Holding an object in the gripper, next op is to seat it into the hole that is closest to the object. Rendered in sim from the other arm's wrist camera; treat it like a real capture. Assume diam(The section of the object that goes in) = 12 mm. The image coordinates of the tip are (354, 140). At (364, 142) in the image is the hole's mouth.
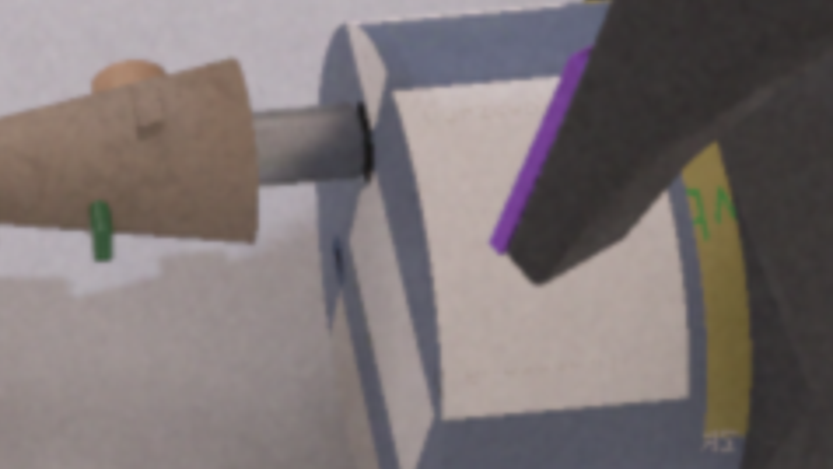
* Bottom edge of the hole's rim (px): (368, 183)
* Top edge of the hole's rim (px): (360, 100)
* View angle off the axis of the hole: 78°
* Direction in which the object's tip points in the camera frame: [1.00, -0.09, 0.01]
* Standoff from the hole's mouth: 1.9 mm
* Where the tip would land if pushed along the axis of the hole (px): (367, 139)
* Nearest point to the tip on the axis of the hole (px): (352, 143)
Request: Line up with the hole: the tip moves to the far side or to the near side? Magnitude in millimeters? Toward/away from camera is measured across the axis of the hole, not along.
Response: Unclear from this view: probably between 6.0 mm to the near side and 6.0 mm to the far side. A closer look or another angle would help.
